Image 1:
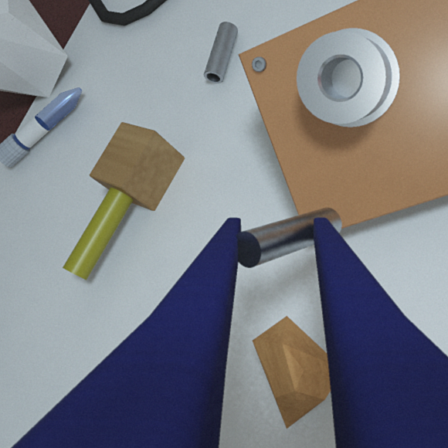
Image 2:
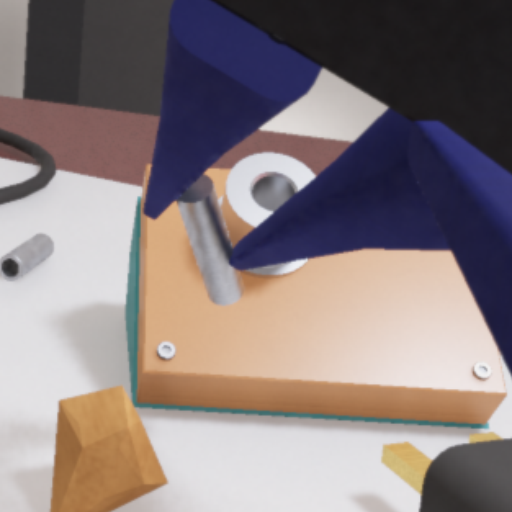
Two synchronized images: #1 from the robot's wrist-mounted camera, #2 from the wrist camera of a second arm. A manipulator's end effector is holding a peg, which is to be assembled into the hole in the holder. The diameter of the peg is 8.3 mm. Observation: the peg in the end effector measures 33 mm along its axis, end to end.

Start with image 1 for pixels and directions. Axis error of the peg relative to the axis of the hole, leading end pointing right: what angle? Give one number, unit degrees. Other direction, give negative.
20.9

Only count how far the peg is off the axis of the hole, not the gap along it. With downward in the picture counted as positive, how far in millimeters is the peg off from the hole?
+37.2 mm
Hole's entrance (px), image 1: (340, 78)
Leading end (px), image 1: (328, 222)
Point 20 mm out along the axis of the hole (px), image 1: (324, 78)
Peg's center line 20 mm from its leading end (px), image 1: (282, 237)
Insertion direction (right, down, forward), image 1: [0.28, -0.23, 0.93]
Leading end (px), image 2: (225, 290)
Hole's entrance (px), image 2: (274, 191)
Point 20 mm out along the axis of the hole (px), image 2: (289, 141)
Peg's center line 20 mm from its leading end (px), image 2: (207, 231)
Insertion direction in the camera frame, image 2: [-0.06, 0.61, 0.79]
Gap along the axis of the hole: 9.0 mm
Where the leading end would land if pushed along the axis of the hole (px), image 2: (220, 310)
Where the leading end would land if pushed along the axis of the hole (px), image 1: (334, 215)

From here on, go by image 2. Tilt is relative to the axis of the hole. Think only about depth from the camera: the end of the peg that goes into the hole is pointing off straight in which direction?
Toward the camera

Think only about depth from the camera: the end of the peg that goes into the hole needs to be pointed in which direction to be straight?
Away from the camera
